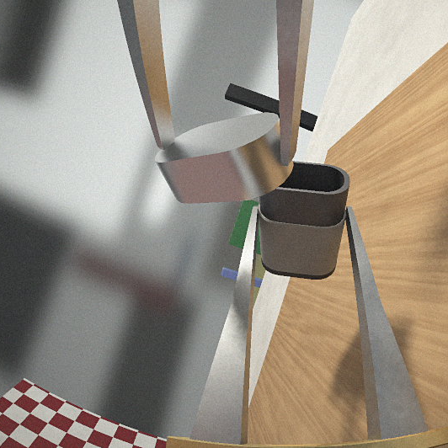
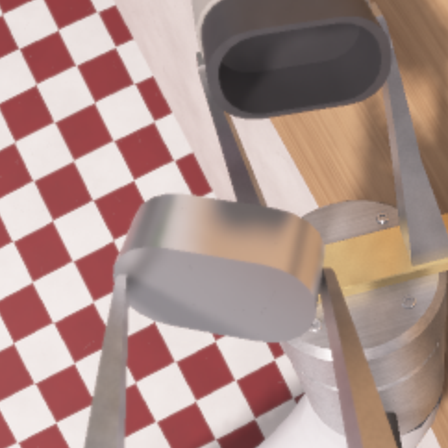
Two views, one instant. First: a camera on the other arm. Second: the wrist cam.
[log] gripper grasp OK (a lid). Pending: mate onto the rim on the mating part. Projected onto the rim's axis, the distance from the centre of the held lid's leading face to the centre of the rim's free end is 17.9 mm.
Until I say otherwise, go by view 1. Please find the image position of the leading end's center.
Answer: [230, 178]
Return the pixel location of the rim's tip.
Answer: [304, 175]
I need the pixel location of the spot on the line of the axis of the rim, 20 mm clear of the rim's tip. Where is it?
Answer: [306, 136]
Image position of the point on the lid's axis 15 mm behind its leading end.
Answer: [214, 140]
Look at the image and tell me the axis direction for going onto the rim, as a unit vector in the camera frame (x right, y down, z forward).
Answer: [-0.02, 0.73, 0.68]
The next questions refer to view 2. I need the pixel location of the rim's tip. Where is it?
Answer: [301, 69]
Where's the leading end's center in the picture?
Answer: [228, 242]
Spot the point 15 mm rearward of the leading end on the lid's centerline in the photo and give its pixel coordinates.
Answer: [214, 291]
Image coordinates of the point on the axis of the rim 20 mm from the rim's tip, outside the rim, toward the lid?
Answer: [320, 122]
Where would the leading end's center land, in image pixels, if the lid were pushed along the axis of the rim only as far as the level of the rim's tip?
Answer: [221, 190]
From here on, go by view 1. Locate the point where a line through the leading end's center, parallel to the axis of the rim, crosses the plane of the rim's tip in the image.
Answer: [235, 217]
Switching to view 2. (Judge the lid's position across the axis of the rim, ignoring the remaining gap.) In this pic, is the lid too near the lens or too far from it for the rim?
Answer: Too far
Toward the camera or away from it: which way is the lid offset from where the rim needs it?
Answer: Away
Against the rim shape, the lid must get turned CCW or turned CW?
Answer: CCW
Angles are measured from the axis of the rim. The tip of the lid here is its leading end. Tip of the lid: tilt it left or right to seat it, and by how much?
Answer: Left by 17.1°
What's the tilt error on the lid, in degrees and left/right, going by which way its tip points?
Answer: 17.1° right
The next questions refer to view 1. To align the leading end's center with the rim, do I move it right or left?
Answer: right
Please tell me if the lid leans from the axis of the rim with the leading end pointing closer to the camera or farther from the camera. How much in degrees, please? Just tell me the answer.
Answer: closer, 5.4°
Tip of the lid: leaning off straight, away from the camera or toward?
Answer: Toward
